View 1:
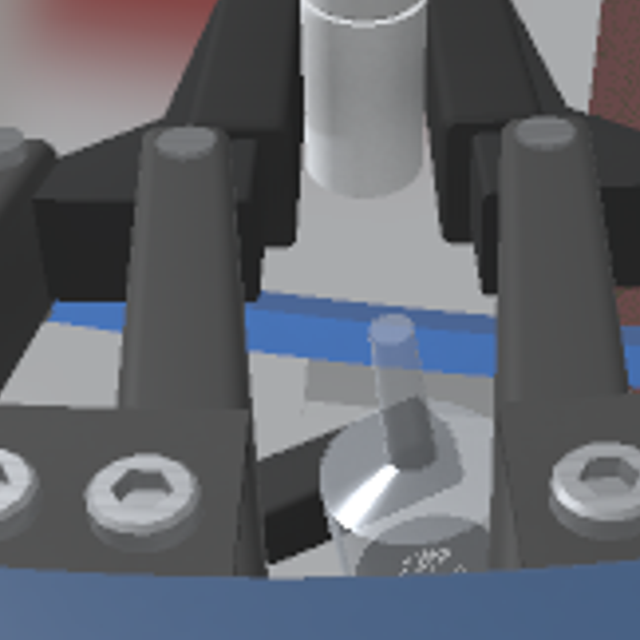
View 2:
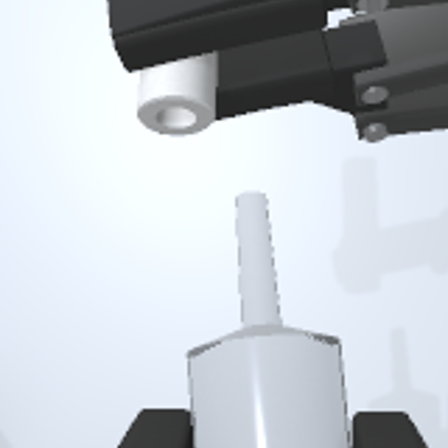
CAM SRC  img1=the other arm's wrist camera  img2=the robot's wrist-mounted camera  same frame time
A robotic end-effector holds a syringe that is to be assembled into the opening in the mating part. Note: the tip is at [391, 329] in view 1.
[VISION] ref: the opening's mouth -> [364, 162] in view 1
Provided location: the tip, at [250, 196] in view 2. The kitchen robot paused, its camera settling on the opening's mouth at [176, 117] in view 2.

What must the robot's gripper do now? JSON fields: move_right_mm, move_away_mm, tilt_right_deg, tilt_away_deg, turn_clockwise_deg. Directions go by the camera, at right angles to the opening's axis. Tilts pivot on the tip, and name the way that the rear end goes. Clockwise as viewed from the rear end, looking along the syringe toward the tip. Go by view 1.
{"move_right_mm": -3.0, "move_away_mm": 11.5, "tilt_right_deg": -8, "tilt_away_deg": 4, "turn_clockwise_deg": 0}
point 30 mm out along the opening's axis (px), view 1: [364, 353]
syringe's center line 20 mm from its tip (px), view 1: [411, 451]
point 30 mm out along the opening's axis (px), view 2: [168, 299]
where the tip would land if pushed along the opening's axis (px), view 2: [251, 120]
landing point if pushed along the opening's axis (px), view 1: [392, 236]
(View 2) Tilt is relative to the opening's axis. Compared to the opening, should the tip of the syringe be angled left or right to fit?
Right.
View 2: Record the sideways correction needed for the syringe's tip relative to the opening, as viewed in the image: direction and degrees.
Right, 5.1°
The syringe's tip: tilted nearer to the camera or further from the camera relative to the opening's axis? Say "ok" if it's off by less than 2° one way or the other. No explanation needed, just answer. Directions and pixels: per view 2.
nearer
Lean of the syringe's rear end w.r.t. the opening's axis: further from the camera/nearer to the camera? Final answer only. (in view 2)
further
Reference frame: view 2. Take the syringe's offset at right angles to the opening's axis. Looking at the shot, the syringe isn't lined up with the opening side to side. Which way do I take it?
Left
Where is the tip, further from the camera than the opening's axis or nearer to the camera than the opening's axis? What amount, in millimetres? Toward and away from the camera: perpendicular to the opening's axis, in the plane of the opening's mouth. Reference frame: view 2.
0 mm
